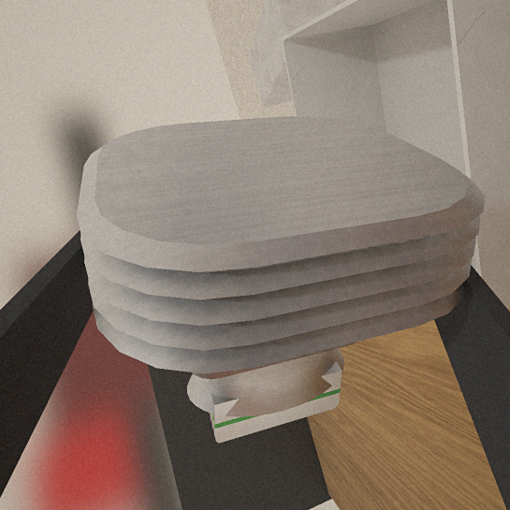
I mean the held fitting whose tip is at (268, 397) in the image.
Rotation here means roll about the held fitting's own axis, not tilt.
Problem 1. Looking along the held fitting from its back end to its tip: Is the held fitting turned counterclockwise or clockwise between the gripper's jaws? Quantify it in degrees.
Counterclockwise, 19.5 degrees
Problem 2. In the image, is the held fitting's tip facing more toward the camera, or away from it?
Away
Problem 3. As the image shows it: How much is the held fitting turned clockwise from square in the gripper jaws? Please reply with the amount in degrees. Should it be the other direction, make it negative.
-19.5
